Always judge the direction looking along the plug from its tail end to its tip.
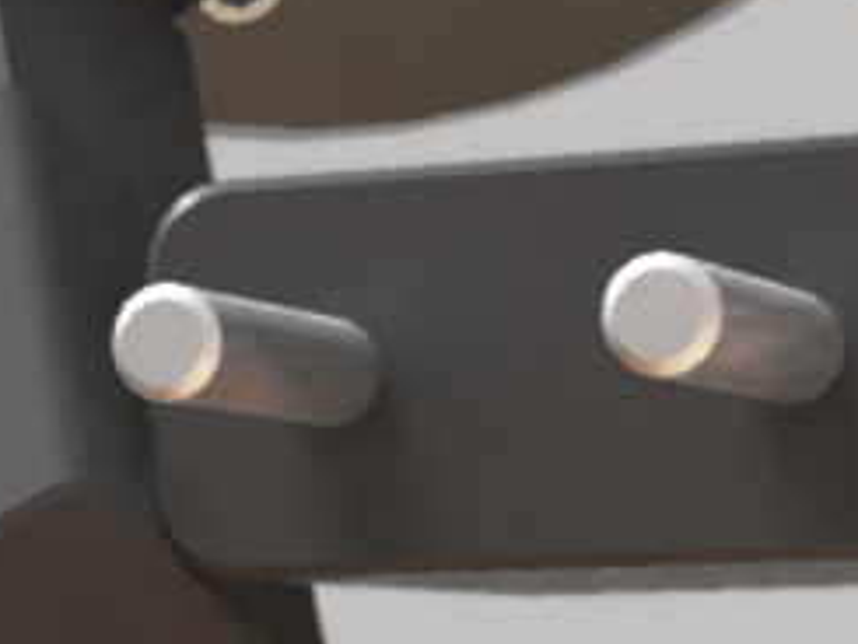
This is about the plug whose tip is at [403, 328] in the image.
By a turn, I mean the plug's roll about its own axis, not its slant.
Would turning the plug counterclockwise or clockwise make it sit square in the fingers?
Clockwise
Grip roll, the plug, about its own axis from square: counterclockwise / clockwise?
Counterclockwise
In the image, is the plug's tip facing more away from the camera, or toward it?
Toward
